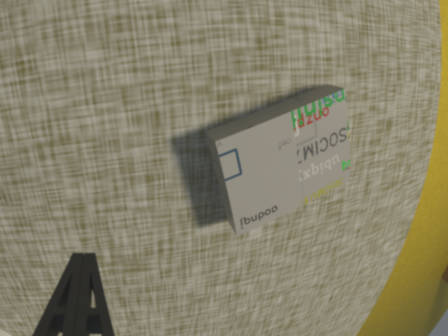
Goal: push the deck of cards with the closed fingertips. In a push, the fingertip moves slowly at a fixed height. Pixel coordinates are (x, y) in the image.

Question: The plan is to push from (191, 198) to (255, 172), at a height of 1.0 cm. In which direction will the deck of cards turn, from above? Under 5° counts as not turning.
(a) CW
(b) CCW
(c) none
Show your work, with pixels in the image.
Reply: In the image, it goes mostly right.
The center of mass is at (288, 158).
The push's line passes through the center of mass.
Pushing right, through the center of mass, slides it with almost no turn.
Answer: c
